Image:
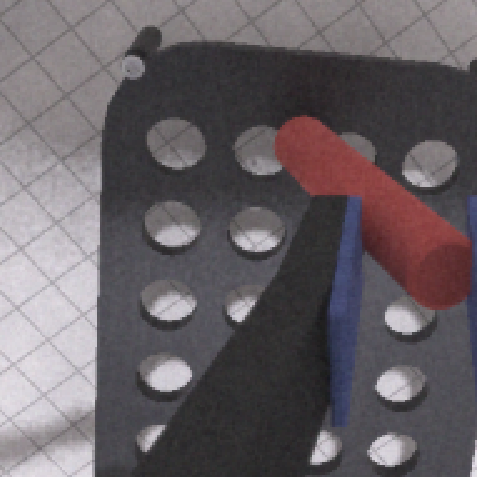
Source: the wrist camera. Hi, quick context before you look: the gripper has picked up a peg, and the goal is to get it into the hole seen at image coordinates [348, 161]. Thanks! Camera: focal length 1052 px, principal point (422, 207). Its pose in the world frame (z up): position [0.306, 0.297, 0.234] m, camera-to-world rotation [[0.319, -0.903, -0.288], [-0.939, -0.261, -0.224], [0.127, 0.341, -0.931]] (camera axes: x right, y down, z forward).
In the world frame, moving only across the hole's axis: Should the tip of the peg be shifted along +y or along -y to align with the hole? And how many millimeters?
-y, 11.2 mm
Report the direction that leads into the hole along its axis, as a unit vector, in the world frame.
[0.00, 0.00, -1.00]
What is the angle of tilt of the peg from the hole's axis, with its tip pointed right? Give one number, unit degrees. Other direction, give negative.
-15
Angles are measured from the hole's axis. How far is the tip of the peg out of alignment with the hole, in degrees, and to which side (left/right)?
15 degrees, left
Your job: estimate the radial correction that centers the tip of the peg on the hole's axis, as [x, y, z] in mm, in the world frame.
[-3.2, -11.2, 0.0]
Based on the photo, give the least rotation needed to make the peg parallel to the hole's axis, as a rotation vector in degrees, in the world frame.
[-14, -6, 0]
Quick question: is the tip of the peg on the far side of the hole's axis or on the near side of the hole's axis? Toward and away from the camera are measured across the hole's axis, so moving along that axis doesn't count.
near side
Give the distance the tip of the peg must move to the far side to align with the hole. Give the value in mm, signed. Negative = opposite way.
7.6
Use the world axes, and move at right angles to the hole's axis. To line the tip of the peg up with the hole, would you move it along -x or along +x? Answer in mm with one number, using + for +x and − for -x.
-3.2
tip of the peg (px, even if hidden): (300, 143)
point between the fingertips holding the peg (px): (413, 241)
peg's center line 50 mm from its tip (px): (392, 226)
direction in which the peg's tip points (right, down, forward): [-0.38, -0.30, 0.87]
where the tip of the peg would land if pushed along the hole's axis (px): (299, 131)
